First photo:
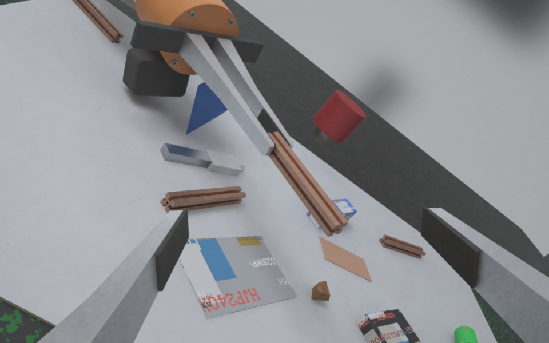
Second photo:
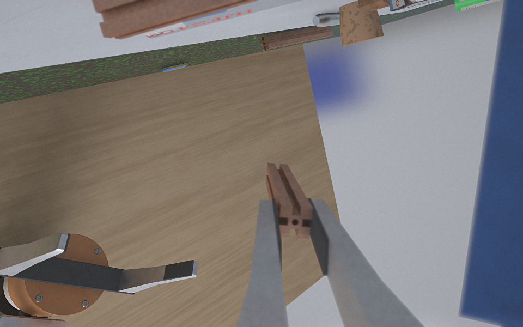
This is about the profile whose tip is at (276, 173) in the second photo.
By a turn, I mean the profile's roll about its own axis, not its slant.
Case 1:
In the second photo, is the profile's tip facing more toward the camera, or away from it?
Away
